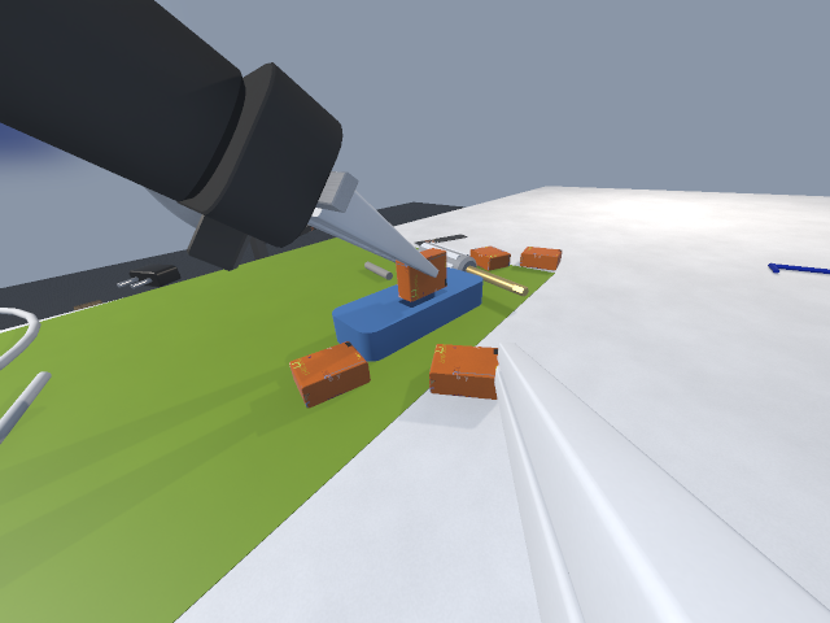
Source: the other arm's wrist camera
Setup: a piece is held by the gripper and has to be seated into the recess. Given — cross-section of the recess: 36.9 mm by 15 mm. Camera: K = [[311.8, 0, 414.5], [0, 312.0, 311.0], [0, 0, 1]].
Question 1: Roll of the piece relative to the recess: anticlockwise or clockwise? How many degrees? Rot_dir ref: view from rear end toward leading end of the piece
0°
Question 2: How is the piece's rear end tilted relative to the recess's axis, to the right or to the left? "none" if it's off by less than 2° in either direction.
none
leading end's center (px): (423, 291)
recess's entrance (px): (423, 296)
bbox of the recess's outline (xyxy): [397, 285, 448, 308]
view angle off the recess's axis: 65°
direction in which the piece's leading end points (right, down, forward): [0.06, 0.89, 0.45]
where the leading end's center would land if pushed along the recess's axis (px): (423, 296)
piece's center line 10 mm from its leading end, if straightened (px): (423, 278)
